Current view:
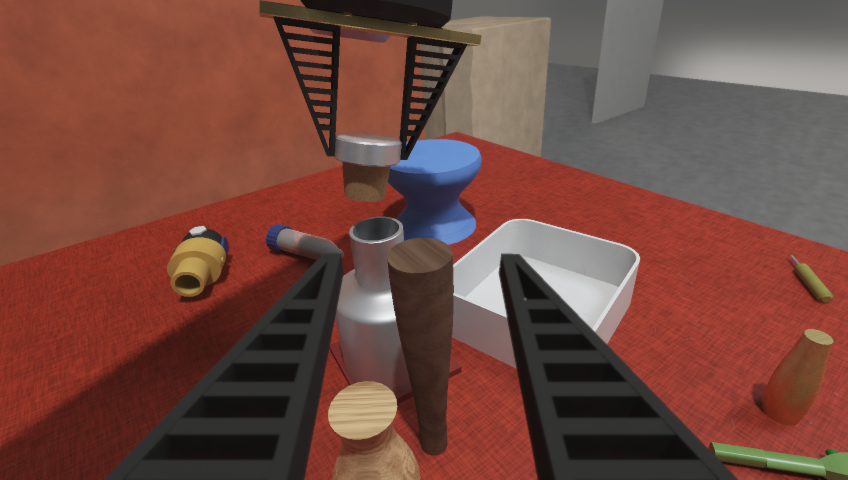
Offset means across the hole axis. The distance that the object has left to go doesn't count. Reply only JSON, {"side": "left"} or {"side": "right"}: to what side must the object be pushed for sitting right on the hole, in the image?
{"side": "right"}
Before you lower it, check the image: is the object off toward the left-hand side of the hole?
Yes
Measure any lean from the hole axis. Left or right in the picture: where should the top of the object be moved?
Left
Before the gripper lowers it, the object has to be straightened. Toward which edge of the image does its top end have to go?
Left
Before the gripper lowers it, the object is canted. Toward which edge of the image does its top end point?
Right
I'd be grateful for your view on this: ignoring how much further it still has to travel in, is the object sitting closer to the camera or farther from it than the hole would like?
farther
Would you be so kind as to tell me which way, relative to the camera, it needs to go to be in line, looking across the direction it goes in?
Toward the camera
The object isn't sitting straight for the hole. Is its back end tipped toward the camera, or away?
Away
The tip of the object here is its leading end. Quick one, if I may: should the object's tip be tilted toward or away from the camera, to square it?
Away
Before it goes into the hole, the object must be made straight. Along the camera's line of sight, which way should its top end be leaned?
Toward the camera
